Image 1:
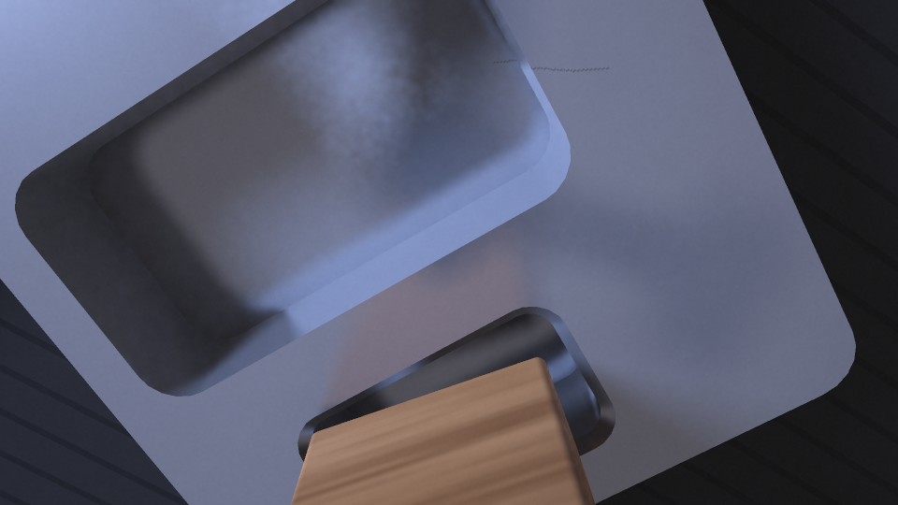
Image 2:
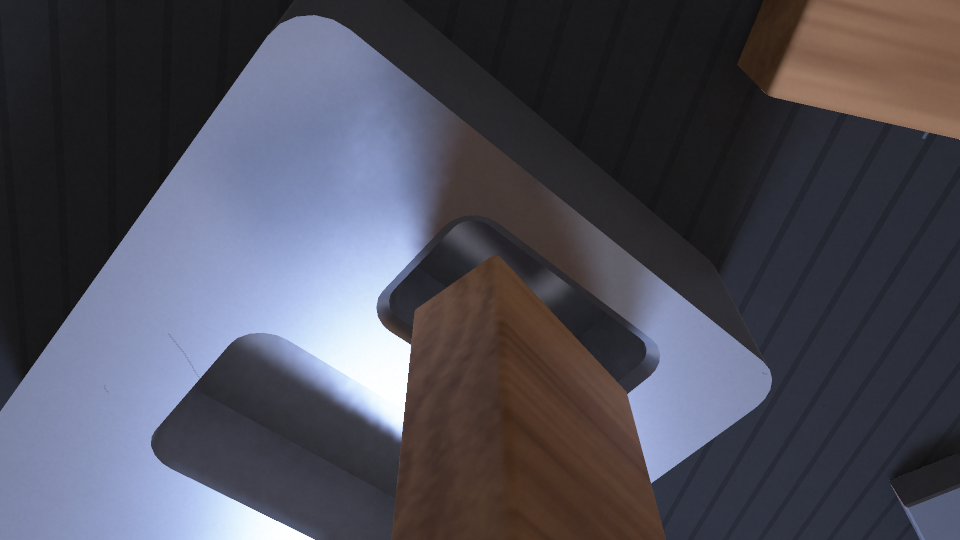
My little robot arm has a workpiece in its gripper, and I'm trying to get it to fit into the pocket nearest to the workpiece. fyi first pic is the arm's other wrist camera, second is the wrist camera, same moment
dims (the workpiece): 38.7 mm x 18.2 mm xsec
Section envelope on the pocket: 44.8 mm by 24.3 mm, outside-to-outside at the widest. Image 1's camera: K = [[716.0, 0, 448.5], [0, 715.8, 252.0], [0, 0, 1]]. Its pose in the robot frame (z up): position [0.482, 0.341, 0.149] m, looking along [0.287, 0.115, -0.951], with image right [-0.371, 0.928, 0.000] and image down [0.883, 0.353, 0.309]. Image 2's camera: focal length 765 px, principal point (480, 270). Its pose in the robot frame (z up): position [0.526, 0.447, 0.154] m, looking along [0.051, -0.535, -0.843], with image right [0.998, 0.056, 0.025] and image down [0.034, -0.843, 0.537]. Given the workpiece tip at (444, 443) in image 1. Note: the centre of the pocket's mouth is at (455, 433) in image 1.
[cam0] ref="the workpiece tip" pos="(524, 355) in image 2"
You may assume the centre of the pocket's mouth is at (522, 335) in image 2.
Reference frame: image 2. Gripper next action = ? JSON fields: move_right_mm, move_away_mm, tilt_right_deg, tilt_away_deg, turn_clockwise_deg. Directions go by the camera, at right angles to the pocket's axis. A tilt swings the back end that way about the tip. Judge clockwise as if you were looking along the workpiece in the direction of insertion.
{"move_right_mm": -0.1, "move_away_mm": -1.8, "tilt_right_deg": 1, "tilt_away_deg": 1, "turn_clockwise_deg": -10}
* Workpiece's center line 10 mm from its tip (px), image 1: (445, 481)
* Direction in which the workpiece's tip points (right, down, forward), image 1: [-0.01, -0.30, 0.95]
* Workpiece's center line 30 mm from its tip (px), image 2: (538, 489)
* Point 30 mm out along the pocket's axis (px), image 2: (537, 463)
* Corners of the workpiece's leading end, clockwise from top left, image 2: (410, 312), (496, 252), (630, 395), (548, 442)
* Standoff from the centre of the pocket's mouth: 3 mm
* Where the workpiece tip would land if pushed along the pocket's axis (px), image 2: (523, 343)
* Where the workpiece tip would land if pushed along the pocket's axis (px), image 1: (444, 431)

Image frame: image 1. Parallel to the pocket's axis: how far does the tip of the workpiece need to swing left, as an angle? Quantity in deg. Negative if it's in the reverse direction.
-1

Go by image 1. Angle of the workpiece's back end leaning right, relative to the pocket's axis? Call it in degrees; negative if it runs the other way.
1
